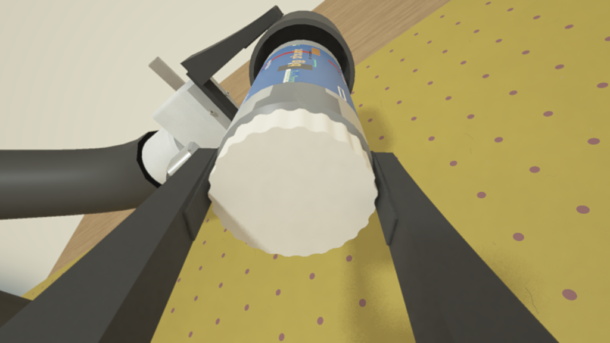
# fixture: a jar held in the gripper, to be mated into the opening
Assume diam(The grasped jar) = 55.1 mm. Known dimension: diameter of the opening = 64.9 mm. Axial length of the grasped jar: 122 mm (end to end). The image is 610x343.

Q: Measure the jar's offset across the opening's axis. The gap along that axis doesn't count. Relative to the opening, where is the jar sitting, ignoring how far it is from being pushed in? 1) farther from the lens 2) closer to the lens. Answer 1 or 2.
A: 1
